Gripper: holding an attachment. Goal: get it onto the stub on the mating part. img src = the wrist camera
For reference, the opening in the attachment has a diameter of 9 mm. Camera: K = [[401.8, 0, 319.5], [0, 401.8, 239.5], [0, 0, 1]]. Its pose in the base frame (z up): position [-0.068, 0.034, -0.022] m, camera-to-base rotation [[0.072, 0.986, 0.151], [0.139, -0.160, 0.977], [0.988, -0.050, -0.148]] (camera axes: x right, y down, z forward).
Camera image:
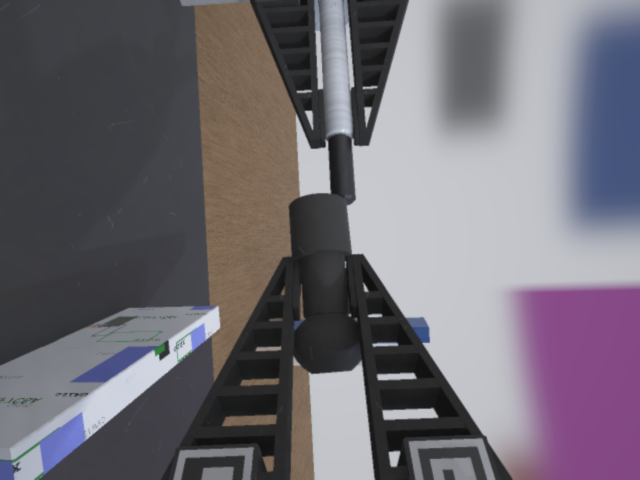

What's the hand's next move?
Tilt the attachment's rear end 2° to the left, pivoting on its leading end. Shift the attachment 9 mm to the right and 1 mm away from the viewer. Then guide it straight on.
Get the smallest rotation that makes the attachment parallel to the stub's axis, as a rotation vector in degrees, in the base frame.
[1, 2, 1]
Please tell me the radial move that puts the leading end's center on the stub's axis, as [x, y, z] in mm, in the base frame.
[0.4, 1.5, 8.7]
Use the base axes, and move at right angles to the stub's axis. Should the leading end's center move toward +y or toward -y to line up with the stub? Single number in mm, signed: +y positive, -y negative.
+2
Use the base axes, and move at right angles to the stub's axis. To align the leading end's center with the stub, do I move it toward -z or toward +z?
+z
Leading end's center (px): x=317, y=205
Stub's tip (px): x=343, y=202
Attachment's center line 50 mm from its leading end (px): x=330, y=358
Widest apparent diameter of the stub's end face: 19 px
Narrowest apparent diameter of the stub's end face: 7 px
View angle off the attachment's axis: 67°
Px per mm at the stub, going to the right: 2.9
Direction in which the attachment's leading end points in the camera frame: [-0.08, -0.95, 0.32]
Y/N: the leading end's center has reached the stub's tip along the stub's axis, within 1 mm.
Yes
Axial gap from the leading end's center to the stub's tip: 1 mm
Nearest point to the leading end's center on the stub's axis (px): x=343, y=204
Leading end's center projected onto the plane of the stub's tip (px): x=317, y=203
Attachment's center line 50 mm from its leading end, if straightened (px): x=323, y=358
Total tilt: 3°
